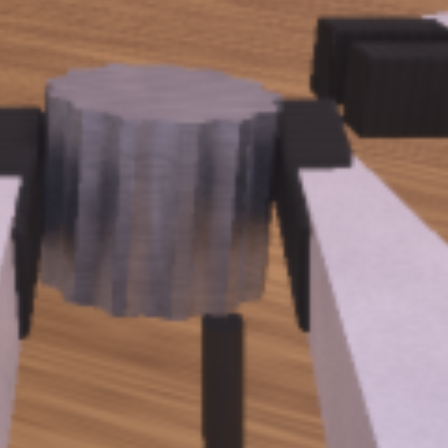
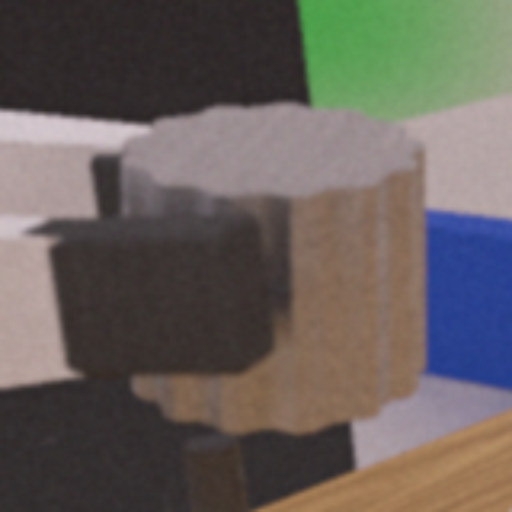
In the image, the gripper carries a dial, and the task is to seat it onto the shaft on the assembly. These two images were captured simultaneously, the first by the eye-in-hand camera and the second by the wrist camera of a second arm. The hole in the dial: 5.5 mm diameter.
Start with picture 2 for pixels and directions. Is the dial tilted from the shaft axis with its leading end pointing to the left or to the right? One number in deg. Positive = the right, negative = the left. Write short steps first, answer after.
Leading end at (280, 372)
20 mm back along its center line: (275, 180)
If it were straight, that would be at (254, 174)
The difference has a component of 19.4 px to the right
At about 10.6 px/mm, that's 19.4 / 10.6 = 1.8 mm
Its tail end leans asin(1.8 / 20) = 5° that way, so its leading end points to the left
So: -5
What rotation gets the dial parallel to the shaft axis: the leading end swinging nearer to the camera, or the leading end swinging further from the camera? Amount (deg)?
nearer, 8 degrees
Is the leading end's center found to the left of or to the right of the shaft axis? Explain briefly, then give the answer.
Leading end at (280, 372), shaft at (210, 442)
Gap along the axis ≈ 4.3 mm
Pushed straight on, it lands at (286, 414)
Its miss has a component of 78.4 px to the right
Scale that way ≈ 10.47 px/mm
Offset = 78.4 / 10.47 = 7.5 mm
So: right
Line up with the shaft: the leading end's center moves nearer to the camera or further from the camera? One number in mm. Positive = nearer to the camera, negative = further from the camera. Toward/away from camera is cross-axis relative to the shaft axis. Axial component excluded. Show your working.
Picture 2: leading end at (280, 372), shaft at (210, 442)
Picture 1: leading end at (151, 274), shaft at (222, 320)
Let g be the gap along the axis, d the offset away from picture 2's camera, and s the offset to the right in picture 2
s ≈ 7.5 mm
In picture 2 it looks 5.8 mm out along the axis: 0.96 g + 0.3 d - 0.01 s = 5.8
In picture 1 it looks -8.6 mm across the axis (right is positive): -0.87 d - 0.49 s = -8.6
Solving: g = 4.4 mm, d = 5.7 mm
So: 5.7
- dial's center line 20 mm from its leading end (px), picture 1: (162, 118)
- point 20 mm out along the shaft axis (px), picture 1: (220, 172)
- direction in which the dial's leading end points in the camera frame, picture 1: [-0.06, 0.97, 0.22]
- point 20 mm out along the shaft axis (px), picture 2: (182, 240)
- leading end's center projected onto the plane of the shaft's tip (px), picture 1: (152, 304)
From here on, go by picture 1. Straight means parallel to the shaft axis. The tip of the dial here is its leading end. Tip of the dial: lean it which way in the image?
Right
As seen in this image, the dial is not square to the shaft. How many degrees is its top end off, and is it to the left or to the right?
5 degrees, to the right
